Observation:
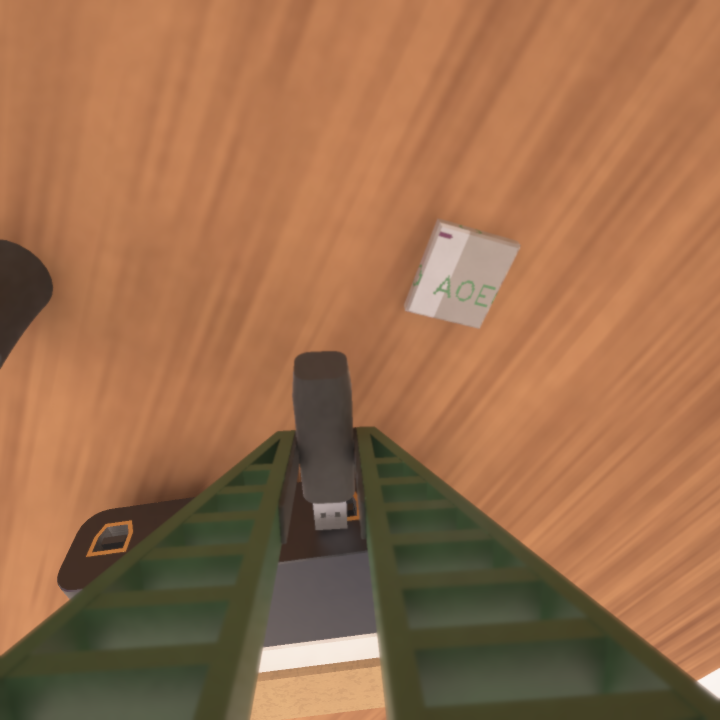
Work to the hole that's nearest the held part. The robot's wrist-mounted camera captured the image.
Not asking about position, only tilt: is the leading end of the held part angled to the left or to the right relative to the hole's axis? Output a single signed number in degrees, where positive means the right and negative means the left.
-8
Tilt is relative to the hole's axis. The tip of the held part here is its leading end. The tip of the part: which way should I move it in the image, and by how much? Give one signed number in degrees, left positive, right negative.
-8°
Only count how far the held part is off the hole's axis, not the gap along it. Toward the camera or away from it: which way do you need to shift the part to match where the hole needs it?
Away
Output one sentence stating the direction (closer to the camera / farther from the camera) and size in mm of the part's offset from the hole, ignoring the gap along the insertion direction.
The part is 3.5 mm closer to the camera.
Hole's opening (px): (340, 506)
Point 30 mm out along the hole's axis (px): (319, 422)
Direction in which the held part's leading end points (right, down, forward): [0.02, 0.83, 0.55]
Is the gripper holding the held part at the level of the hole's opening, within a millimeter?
Yes
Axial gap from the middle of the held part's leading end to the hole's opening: 0.7 mm
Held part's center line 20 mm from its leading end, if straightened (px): (316, 464)
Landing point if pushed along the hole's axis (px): (331, 519)
